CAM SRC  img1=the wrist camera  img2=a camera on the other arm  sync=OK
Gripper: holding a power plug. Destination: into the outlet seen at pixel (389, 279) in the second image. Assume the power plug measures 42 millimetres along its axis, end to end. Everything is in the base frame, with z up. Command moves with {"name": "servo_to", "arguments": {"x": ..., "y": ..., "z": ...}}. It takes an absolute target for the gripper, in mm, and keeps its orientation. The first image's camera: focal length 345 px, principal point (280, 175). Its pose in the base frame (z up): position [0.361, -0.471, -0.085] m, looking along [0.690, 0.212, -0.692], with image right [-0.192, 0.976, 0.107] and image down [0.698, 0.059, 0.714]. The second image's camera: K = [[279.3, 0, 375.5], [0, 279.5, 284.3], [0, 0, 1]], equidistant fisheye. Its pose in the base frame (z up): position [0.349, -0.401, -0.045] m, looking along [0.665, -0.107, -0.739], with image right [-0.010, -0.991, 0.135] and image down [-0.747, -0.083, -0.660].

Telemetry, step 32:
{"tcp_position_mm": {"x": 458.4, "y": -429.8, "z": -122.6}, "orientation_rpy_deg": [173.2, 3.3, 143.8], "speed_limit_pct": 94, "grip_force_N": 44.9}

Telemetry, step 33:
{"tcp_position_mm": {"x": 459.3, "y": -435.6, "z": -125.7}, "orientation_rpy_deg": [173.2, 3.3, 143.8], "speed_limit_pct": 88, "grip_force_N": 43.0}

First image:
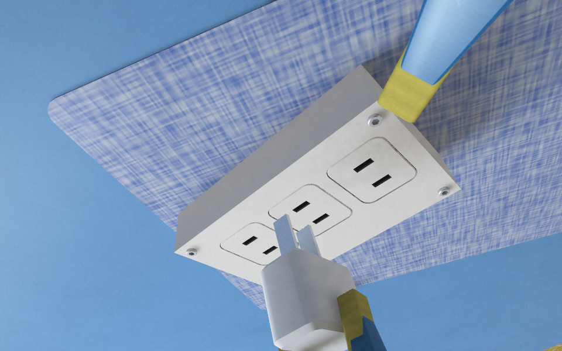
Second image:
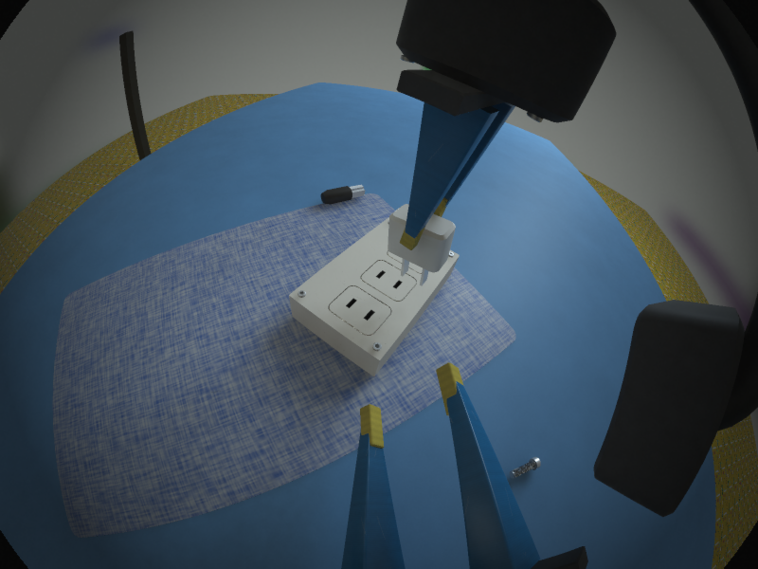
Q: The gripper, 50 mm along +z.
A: {"name": "servo_to", "arguments": {"x": 459.3, "y": -435.6, "z": -75.7}}
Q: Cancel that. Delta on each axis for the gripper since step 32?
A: {"x": 0.9, "y": -5.8, "z": -3.1}
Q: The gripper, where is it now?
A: {"x": 459.3, "y": -435.6, "z": -125.7}
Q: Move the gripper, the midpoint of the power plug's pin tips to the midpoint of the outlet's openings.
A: {"name": "servo_to", "arguments": {"x": 468.5, "y": -423.7, "z": -138.4}}
